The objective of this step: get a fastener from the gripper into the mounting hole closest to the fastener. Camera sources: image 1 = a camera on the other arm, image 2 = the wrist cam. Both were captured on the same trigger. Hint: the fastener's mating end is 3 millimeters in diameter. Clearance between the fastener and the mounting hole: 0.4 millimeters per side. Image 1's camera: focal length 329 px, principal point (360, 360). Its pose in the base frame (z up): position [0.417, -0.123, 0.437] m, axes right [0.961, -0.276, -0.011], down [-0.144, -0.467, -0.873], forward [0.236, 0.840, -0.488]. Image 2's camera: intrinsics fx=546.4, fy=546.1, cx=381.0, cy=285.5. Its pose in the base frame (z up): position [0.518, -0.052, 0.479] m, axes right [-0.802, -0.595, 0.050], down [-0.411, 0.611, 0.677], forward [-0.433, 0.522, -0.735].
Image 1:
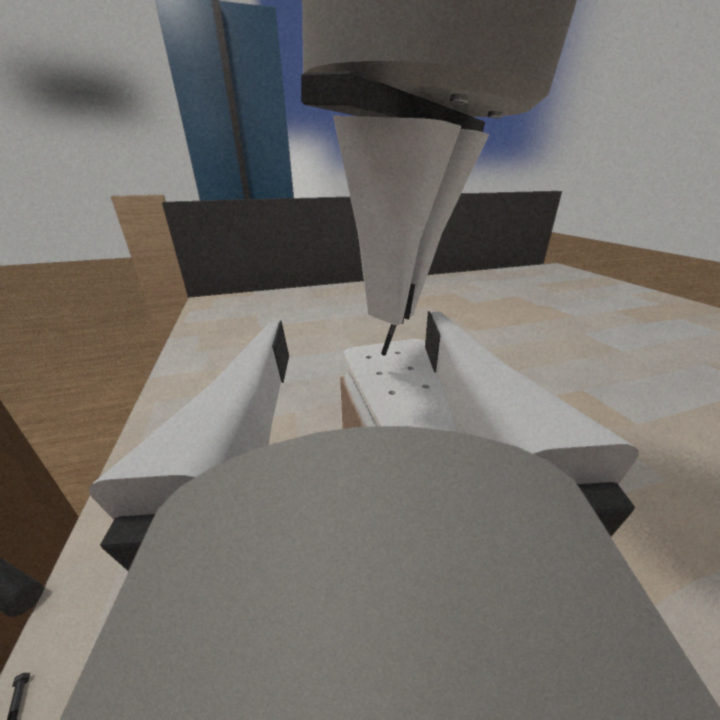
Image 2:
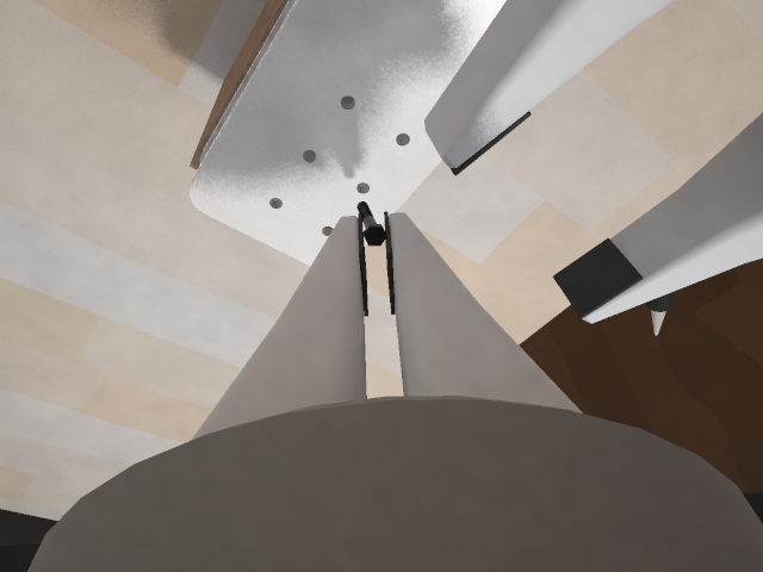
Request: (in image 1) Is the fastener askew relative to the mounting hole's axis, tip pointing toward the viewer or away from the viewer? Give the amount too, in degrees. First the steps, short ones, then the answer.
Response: Tip at (383, 353)
10 mm back along its center line: (388, 339)
If it were straight, that would be at (383, 335)
The difference has a component of 2.3 px toward the viewer
At about 0.89 px/mm, that's 2.3 / 0.89 = 2.6 mm
Its tail end leans asin(2.6 / 10) = 15° that way, so its tip points away from the viewer
=> 15° away

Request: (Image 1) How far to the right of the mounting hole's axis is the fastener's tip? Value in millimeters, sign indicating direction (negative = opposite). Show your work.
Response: Tip at (383, 353), mounting hole at (379, 373)
Gap along the axis ≈ 11.9 mm
Pushed straight in, it lands at (382, 374)
Its miss has a component of 3.5 px to the right
Scale that way ≈ 1.92 px/mm
Offset = 3.5 / 1.92 = 1.8 mm
=> +1.8

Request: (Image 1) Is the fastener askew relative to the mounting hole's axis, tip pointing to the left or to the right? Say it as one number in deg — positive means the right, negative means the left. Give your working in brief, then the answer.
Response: Tip at (383, 353)
10 mm back along its center line: (388, 339)
If it were straight, that would be at (383, 335)
The difference has a component of 4.7 px to the right
At about 2.07 px/mm, that's 4.7 / 2.07 = 2.3 mm
Its tail end leans asin(2.3 / 10) = 13° that way, so its tip points to the left
=> -13

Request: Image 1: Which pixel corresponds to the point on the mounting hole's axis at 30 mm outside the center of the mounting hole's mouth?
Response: (380, 319)

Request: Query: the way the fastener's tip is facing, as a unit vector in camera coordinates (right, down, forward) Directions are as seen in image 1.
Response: [-0.20, 0.69, 0.70]

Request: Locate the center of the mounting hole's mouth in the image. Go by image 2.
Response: (363, 188)

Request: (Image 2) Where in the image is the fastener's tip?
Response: (362, 206)

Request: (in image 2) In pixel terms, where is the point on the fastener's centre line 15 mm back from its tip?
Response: (369, 222)

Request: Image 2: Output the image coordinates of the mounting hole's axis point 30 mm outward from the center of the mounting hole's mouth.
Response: (366, 255)

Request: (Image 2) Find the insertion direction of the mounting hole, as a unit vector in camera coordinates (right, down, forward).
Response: [-0.05, -0.68, 0.73]

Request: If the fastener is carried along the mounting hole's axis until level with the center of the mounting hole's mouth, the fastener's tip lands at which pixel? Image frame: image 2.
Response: (361, 182)

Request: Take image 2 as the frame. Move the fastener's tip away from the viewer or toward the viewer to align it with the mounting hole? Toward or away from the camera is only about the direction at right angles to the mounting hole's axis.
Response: away

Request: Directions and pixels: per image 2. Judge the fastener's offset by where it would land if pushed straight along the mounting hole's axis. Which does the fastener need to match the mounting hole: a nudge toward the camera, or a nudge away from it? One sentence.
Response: It needs a nudge away from the camera.

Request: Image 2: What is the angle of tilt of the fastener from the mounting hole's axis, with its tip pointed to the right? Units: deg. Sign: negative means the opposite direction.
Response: -6
